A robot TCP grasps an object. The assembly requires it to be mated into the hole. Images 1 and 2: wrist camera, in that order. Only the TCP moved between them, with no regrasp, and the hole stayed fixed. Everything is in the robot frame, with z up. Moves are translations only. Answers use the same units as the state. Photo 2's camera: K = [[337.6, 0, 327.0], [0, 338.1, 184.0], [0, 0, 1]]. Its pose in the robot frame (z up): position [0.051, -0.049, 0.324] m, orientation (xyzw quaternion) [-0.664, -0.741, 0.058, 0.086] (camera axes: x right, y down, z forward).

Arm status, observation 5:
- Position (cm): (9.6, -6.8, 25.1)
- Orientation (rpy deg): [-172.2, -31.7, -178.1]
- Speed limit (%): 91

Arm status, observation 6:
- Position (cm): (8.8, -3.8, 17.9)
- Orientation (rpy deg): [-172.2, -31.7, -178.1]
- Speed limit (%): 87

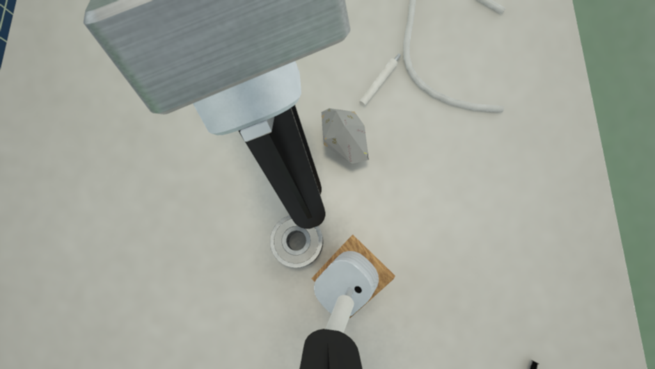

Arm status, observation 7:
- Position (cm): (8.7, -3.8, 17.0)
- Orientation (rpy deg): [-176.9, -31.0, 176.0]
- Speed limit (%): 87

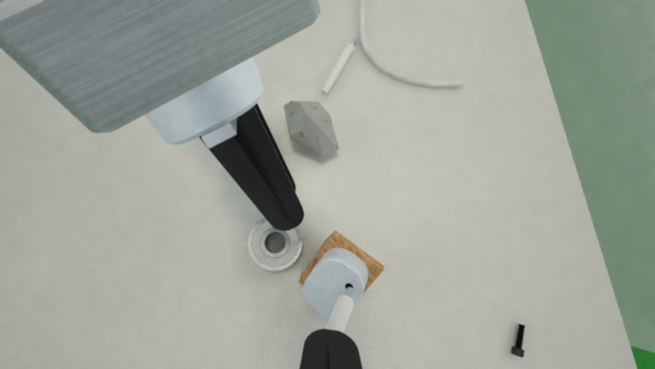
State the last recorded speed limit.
87%

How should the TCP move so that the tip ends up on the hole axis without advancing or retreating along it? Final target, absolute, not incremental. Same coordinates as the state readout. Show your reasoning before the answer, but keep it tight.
Now at (8.7, -3.8, 17.0)
Move by (0.0, -0.1, 0.0)
x: 8.7 + 0.0 = 8.7
y: -3.8 - 0.1 = -3.9
z: 17.0 + 0.0 = 17.0
Final answer: (8.7, -3.9, 17.0)

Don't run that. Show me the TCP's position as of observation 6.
(8.8, -3.8, 17.9)
